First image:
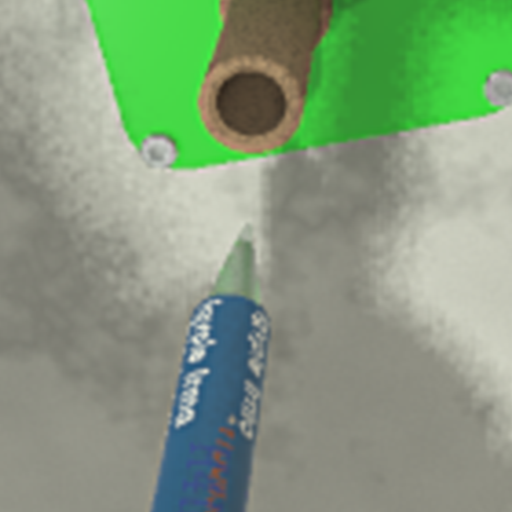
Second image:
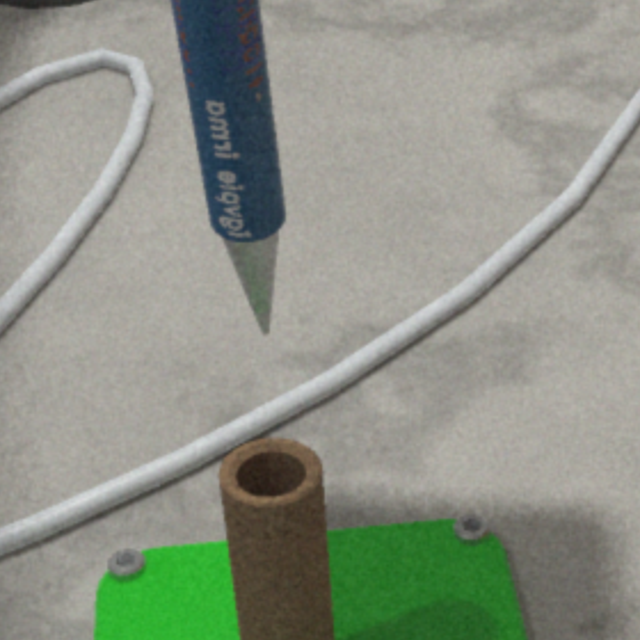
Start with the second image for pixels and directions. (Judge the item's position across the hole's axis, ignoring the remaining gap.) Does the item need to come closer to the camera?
No.

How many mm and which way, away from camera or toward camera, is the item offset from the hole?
5 mm toward the camera.

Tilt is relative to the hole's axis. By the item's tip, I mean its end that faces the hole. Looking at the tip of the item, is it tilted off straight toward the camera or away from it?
Away

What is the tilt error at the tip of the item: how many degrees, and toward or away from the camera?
9° away from the camera

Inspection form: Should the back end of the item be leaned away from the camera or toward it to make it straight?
The back end should be leaned 9° away from the camera.

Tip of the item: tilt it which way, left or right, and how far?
2° to the left

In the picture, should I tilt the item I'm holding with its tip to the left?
Yes

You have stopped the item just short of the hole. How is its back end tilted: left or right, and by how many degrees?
Left, 2°

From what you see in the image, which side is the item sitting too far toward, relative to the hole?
The right

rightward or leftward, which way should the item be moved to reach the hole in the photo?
leftward
